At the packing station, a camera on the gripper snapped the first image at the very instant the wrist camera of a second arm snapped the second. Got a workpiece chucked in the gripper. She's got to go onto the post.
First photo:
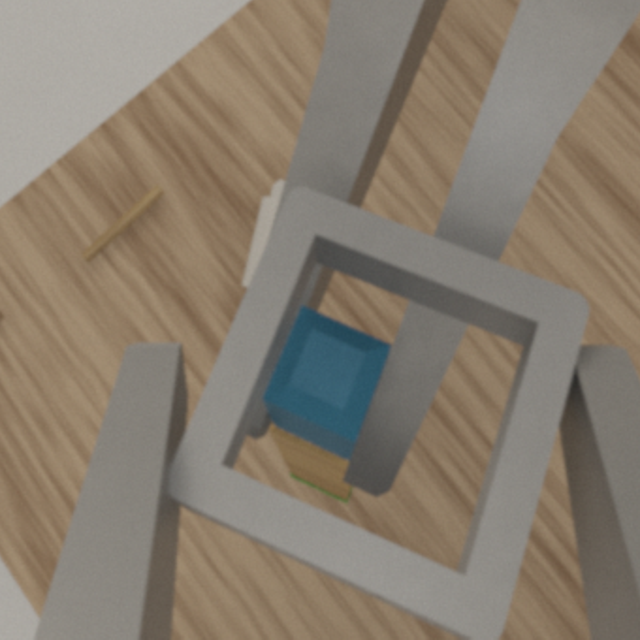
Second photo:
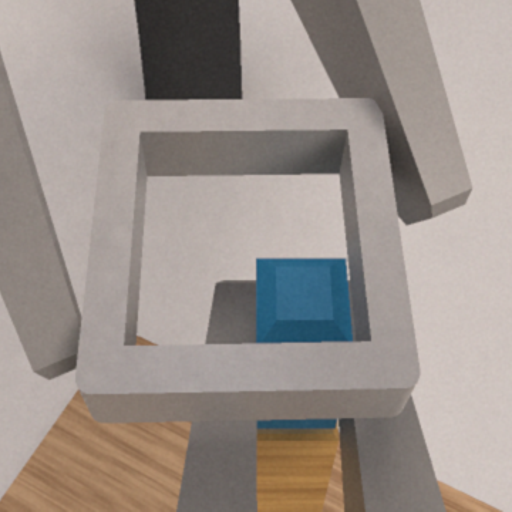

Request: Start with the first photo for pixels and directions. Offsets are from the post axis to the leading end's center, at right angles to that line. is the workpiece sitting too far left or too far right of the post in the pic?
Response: too far right
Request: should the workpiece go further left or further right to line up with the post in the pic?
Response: further left
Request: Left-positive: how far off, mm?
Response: -4.3 mm
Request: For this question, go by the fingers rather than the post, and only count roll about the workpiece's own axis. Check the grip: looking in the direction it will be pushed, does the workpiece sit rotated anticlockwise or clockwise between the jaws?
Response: It sits rotated clockwise between the jaws.
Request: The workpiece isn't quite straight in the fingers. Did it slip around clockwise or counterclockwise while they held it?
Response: It slipped around clockwise, 22 degrees.
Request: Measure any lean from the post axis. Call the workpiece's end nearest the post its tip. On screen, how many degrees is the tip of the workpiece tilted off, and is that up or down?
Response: 3°, down
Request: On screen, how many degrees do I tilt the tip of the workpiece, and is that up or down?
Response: 3°, up
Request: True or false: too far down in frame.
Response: True
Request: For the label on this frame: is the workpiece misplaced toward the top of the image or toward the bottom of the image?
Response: Bottom
